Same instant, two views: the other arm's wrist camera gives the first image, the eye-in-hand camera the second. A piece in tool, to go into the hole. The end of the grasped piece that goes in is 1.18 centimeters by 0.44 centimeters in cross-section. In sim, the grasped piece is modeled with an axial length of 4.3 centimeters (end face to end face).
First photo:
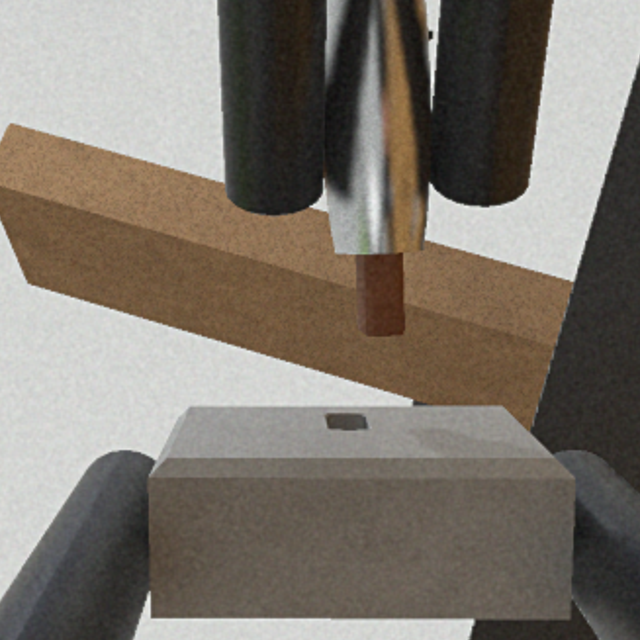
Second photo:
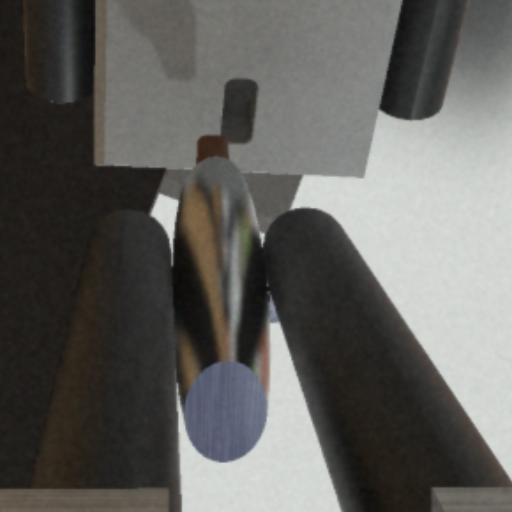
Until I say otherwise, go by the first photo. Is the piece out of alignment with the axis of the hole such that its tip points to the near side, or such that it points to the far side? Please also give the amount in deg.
Near side, 1°

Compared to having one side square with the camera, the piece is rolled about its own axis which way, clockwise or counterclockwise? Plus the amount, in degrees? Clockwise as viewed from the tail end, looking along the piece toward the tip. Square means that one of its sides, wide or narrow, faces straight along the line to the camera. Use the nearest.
Counterclockwise, 7°

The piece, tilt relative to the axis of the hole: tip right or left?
Right

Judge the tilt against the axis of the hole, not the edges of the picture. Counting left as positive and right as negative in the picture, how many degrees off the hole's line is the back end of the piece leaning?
2°

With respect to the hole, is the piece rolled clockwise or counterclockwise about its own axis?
Counterclockwise

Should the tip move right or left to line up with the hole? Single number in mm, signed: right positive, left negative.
-4

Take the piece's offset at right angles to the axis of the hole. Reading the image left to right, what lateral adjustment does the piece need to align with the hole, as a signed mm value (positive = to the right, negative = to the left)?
-4 mm

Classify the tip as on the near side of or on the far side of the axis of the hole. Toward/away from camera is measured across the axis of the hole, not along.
Far side

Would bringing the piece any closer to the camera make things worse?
No
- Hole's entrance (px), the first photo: (347, 420)
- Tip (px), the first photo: (380, 332)
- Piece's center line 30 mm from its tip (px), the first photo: (373, 61)
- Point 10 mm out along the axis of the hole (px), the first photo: (347, 333)
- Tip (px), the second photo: (211, 164)
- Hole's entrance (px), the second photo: (238, 112)
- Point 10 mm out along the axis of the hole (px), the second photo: (239, 158)
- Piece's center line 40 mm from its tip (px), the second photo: (224, 395)
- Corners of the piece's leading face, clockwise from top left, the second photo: (197, 135), (227, 134), (225, 193), (196, 193)
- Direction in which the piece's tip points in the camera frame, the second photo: [0.02, -0.70, 0.72]
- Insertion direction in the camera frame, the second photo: [0.05, -0.69, 0.72]
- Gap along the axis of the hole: 10 mm
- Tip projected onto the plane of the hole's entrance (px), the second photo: (211, 118)
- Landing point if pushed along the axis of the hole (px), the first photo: (379, 418)

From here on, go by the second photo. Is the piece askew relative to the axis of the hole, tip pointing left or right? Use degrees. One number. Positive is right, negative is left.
-2

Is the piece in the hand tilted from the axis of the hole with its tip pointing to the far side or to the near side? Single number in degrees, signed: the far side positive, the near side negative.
-1
